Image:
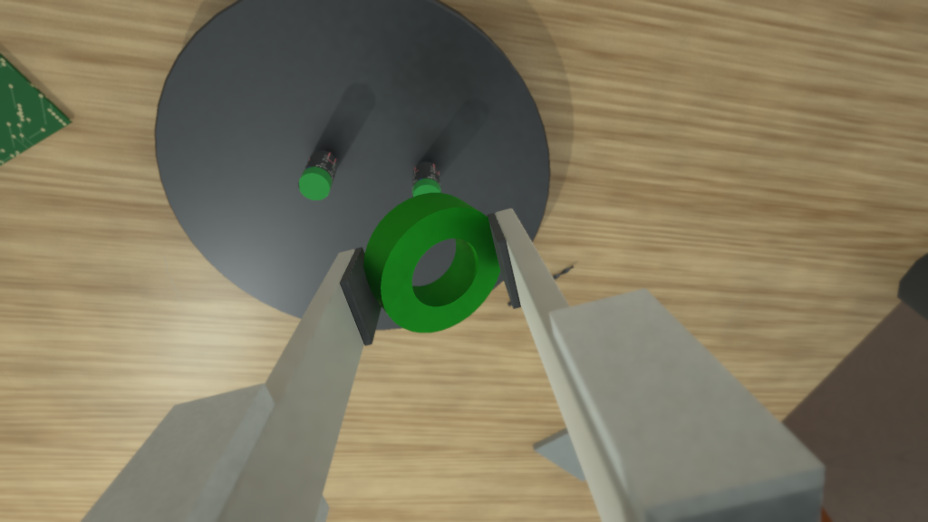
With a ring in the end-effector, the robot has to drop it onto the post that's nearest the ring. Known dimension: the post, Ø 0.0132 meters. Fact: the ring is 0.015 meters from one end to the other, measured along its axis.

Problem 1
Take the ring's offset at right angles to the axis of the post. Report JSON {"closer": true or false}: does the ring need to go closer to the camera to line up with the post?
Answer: {"closer": false}
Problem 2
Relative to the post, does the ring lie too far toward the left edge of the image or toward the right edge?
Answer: It lies too far toward the left edge.
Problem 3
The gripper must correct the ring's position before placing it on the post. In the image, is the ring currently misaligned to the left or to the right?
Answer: To the left
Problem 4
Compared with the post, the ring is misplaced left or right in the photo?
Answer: Left
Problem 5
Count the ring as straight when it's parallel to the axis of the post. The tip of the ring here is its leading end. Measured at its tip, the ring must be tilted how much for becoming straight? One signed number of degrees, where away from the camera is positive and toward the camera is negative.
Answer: -7°
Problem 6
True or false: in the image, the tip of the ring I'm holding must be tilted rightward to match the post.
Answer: True
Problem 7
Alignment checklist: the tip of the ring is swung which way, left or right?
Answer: left
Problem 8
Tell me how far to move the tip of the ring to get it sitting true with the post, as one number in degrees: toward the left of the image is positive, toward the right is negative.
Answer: -27°
